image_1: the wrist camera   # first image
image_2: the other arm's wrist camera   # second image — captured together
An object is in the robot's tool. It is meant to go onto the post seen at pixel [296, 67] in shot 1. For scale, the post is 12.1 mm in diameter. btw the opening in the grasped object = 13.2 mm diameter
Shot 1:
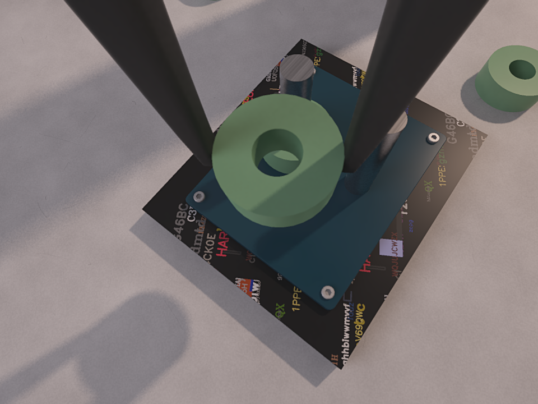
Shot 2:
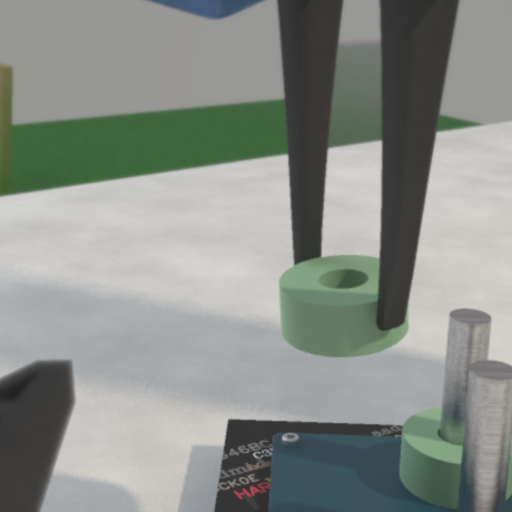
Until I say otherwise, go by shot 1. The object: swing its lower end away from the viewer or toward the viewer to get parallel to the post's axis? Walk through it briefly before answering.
Lower end at (279, 171)
10 mm back along its center line: (277, 158)
If it were straight, that would be at (278, 154)
The difference has a component of 3.7 px toward the viewer
At about 3.31 px/mm, that's 3.7 / 3.31 = 1.1 mm
Its back end leans asin(1.1 / 10) = 6° that way, so its lower end points away from the viewer
So: Toward
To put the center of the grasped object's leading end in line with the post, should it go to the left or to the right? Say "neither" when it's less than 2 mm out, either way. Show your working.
Lower end at (279, 171), post at (296, 67)
Gap along the axis ≈ 3.1 mm
Pushed straight on, it lands at (279, 175)
Its miss has a component of 16.6 px to the left
Scale that way ≈ 3.07 px/mm
Offset = 16.6 / 3.07 = 5.4 mm
So: Right
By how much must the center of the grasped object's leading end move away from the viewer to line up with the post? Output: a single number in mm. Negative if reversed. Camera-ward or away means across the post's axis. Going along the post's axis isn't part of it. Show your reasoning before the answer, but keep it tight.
Shot 1: lower end at (279, 171), post at (296, 67)
Shot 2: lower end at (345, 327), post at (470, 316)
Let g be the gap along the axis, d the offset away from shot 1's camera, and s the offset to the right in shot 1
s ≈ -5.4 mm
In shot 1 it looks -28.3 mm out along the axis: 0.69 g + 0.73 d + 0.02 s = -28.3
In shot 2 it looks -6.6 mm out along the axis: 0.93 g + 0.26 d - 0.24 s = -6.6
Solving: g = 3.1 mm, d = -41.6 mm
So: 41.6
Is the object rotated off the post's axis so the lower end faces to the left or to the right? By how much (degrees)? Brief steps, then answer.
Lower end at (279, 171)
10 mm back along its center line: (277, 158)
If it were straight, that would be at (278, 154)
The difference has a component of 0.5 px to the left
At about 3.76 px/mm, that's 0.5 / 3.76 = 0.1 mm
Its back end leans asin(0.1 / 10) = 1° that way, so its lower end points to the right
So: Right, 1°
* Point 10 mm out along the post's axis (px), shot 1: (297, 44)
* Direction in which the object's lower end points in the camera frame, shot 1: [0.07, 0.26, 0.96]
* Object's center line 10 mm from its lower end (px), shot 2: (343, 292)
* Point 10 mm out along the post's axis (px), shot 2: (473, 282)
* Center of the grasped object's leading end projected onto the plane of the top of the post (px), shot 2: (344, 339)
